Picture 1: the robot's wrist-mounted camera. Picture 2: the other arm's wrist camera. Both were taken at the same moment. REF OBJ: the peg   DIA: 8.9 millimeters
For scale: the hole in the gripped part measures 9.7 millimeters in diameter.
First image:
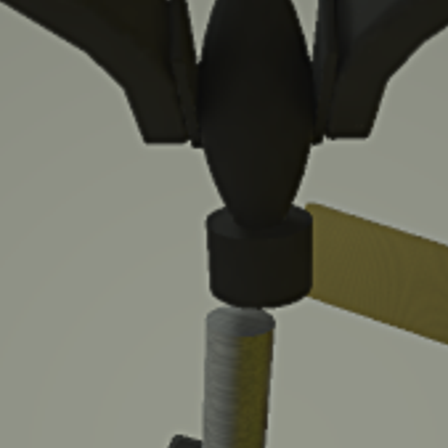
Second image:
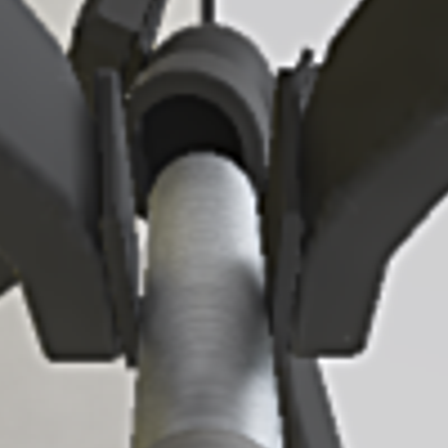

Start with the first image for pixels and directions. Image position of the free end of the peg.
[240, 320]
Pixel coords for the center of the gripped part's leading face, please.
[261, 288]
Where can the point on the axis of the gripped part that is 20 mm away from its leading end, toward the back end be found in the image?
[256, 129]
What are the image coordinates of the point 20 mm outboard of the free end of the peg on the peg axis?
[249, 164]
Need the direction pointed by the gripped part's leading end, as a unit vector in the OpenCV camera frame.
[0.02, 0.82, 0.57]
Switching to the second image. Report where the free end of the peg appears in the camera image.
[202, 211]
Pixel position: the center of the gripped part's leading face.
[186, 156]
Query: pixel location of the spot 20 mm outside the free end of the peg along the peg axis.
[201, 151]
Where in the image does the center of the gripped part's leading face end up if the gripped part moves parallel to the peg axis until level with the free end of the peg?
[186, 167]
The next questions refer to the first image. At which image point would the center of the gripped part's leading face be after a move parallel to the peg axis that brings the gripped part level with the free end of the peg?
[259, 311]
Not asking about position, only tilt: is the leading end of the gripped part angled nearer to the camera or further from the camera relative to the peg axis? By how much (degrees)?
0 degrees
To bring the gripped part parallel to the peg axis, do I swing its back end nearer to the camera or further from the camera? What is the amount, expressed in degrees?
0 degrees
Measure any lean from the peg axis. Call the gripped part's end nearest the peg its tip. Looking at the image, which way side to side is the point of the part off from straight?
Right
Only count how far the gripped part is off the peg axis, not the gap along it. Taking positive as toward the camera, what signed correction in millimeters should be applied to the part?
+2.8 mm
